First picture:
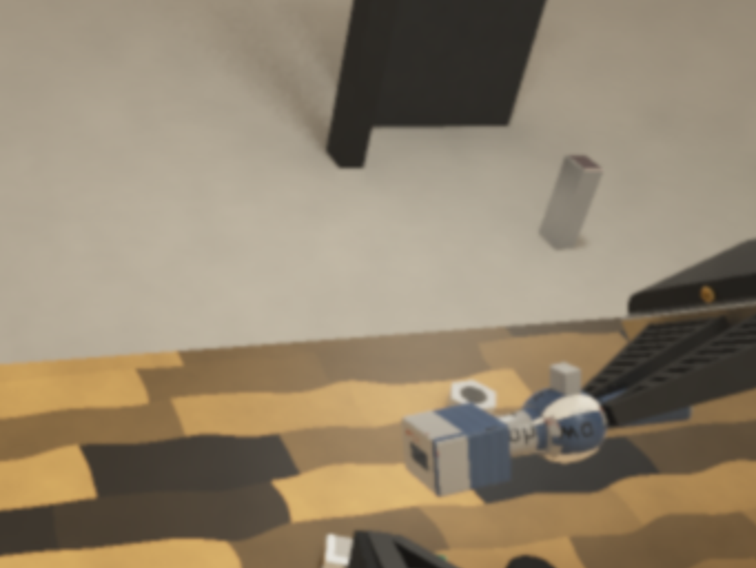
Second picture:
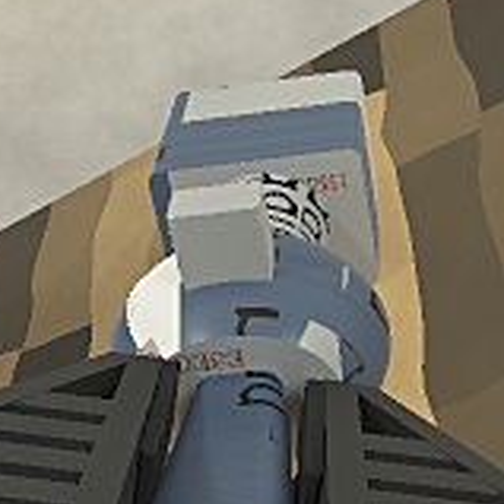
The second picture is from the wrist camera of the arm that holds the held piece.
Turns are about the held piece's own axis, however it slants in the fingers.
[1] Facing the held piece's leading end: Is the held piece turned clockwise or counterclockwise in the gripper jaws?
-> Clockwise
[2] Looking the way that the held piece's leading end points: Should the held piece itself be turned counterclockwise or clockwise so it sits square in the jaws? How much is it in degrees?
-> 17° clockwise
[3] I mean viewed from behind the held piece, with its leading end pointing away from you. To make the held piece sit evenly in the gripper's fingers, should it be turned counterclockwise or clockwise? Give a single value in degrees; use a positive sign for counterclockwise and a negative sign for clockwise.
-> -17
